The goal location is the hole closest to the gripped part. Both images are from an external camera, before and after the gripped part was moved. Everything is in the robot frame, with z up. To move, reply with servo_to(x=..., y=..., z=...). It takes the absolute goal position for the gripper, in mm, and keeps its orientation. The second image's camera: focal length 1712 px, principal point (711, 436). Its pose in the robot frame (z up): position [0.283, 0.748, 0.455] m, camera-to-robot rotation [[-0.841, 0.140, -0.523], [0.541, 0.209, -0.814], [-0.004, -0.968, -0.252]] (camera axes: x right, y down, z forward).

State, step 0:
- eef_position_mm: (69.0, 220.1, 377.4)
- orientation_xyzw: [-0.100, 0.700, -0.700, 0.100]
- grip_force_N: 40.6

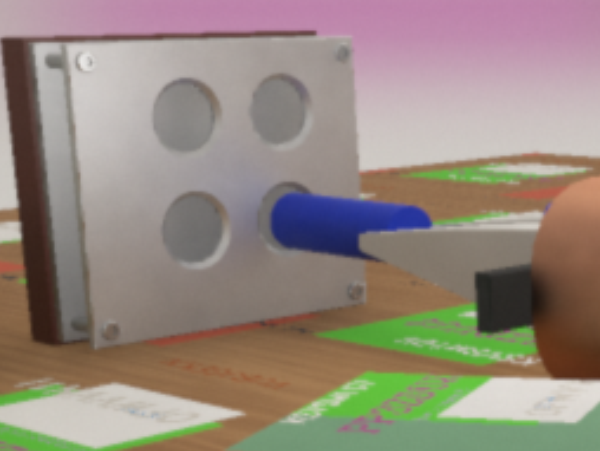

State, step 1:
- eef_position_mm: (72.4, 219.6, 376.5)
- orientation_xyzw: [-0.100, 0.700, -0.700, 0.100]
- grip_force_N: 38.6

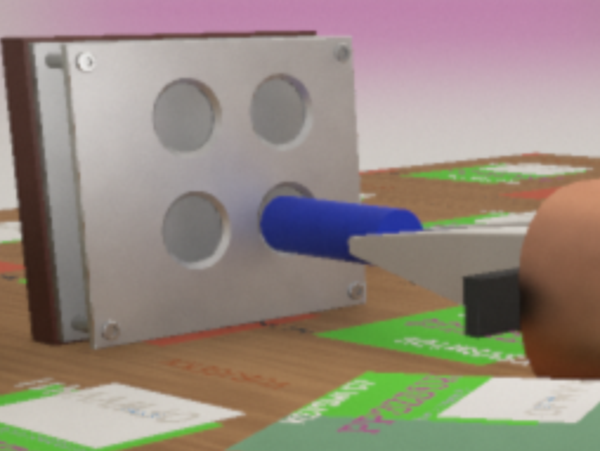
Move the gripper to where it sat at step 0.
servo_to(x=69.0, y=220.1, z=377.4)

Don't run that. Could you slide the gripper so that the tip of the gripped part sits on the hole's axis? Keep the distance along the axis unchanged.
servo_to(x=69.0, y=218.6, z=377.6)

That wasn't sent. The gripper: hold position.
servo_to(x=72.4, y=219.6, z=376.5)
